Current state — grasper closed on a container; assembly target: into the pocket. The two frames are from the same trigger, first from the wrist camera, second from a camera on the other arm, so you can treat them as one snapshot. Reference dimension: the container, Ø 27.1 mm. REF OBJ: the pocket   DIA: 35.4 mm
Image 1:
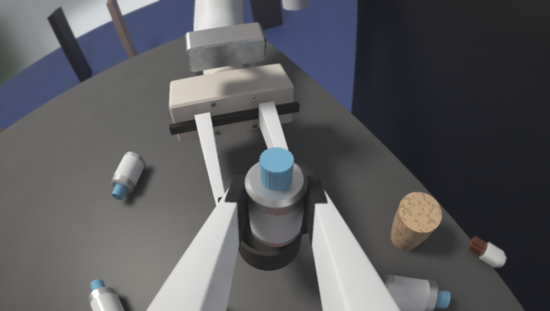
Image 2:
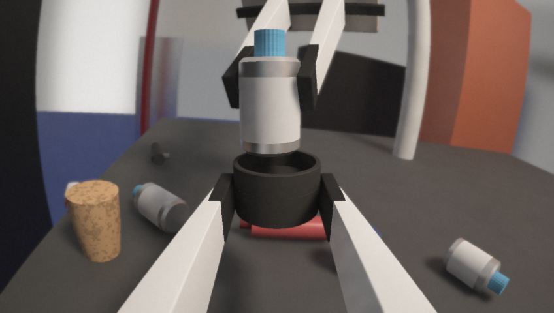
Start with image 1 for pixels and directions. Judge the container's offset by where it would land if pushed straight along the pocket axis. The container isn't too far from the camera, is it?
No, it isn't.

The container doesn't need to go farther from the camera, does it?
Yes, it does.

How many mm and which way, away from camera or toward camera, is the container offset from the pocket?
4 mm toward the camera.

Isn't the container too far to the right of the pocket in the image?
Yes

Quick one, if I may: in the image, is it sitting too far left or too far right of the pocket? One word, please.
right

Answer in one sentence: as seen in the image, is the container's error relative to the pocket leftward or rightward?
Its error is rightward.
